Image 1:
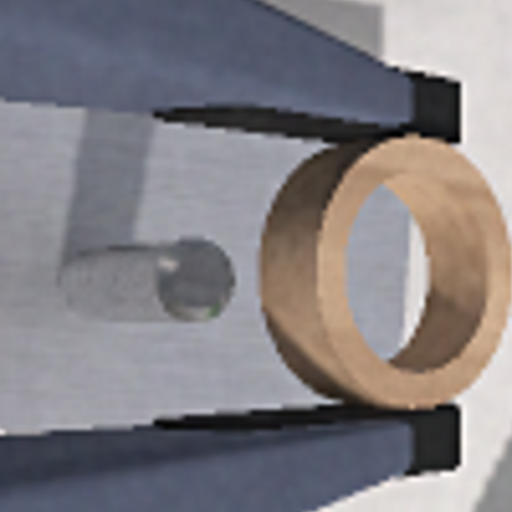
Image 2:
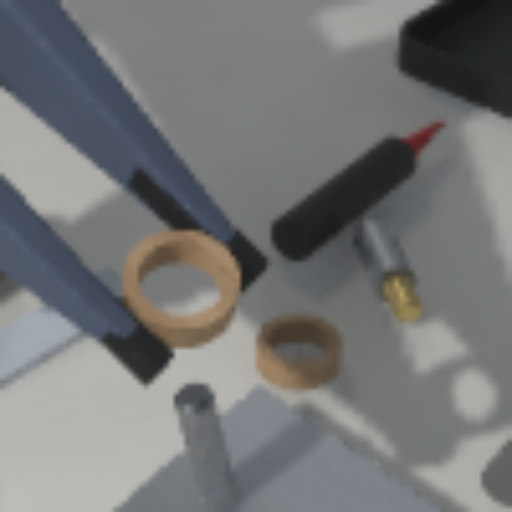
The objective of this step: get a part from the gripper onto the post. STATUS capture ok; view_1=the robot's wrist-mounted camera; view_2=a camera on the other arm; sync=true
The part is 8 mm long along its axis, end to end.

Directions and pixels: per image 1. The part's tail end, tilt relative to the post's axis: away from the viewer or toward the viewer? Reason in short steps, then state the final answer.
If it were straight, the part would be seen about 25° from end-on
It's seen about 42° from end-on
Its tail end leans 42 - 25 = 17° away from the viewer, so its leading end points toward the viewer
Answer: away
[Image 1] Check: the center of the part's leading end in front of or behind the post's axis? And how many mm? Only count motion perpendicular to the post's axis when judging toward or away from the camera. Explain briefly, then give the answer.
Image 1: leading end at (358, 273), post at (199, 280)
Image 2: leading end at (179, 299), post at (192, 394)
Let g be the gap along the axis, d the offset away from image 1's camera, and s the offset downward in image 1
s ≈ 0.0 mm
In image 1 it looks 14.8 mm out along the axis: 0.34 g + 0.94 d = 14.8
In image 2 it looks 20.2 mm out along the axis: 0.64 g - 0.59 d - 0.49 s = 20.2
Solving: g = 34.6 mm, d = 3.2 mm
Answer: 3.2 mm behind
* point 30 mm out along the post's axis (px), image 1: (306, 276)
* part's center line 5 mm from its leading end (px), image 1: (394, 272)
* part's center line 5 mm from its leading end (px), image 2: (180, 286)
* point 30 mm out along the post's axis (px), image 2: (170, 307)
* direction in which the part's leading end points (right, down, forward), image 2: [-0.02, 0.55, 0.84]
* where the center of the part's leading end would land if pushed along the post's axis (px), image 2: (204, 400)
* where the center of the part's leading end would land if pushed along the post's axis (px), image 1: (228, 278)
